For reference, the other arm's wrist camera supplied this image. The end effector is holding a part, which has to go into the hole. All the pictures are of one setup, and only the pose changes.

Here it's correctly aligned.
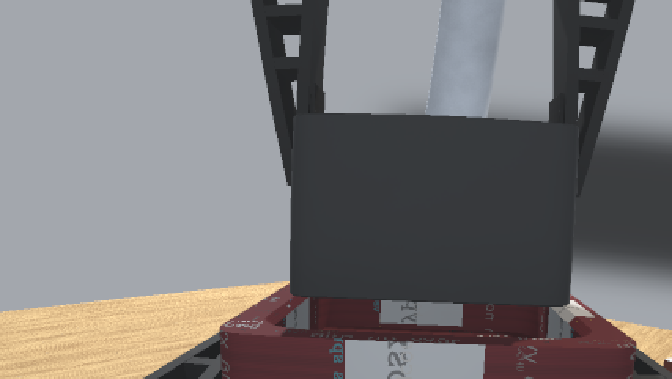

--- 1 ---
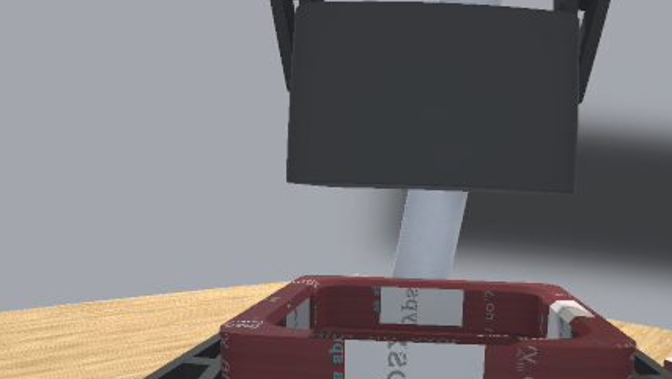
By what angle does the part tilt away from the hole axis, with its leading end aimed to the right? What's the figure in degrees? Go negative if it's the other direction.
0.0

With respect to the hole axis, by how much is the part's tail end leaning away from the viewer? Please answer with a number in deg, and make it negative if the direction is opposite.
0.0

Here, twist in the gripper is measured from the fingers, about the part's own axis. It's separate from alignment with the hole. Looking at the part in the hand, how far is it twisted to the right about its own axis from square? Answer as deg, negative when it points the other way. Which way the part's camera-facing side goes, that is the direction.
0.0
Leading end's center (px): (431, 188)
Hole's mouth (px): (429, 301)

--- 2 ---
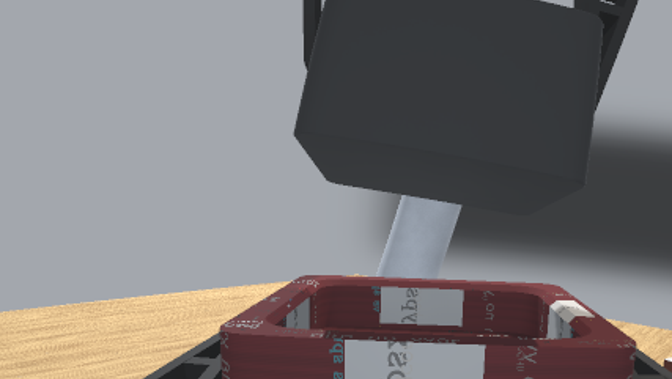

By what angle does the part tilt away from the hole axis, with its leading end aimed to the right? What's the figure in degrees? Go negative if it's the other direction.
-7.3

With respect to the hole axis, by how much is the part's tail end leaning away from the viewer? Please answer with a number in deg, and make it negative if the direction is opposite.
+8.8

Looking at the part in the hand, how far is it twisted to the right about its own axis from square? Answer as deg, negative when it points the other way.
0.0
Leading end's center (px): (433, 181)
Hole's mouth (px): (429, 301)

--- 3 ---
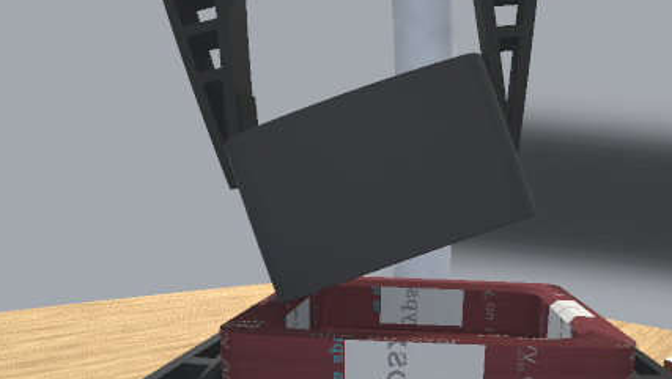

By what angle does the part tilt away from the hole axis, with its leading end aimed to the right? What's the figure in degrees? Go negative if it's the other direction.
+21.4

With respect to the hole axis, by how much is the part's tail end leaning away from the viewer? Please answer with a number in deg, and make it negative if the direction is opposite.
+1.3

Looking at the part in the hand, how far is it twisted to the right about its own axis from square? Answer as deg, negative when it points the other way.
+4.4
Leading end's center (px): (405, 251)
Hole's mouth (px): (429, 301)
